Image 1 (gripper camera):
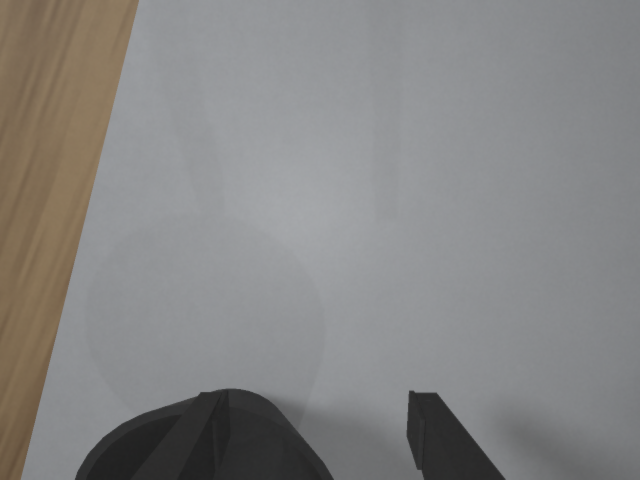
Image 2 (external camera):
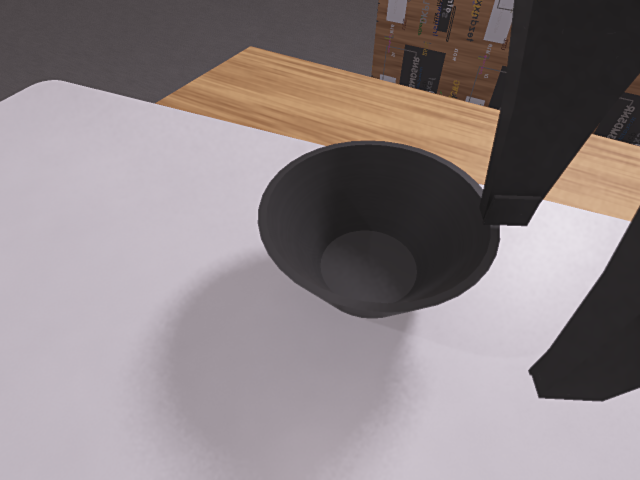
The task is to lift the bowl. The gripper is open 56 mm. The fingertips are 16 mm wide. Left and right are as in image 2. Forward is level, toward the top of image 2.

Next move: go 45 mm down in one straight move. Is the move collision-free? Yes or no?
No
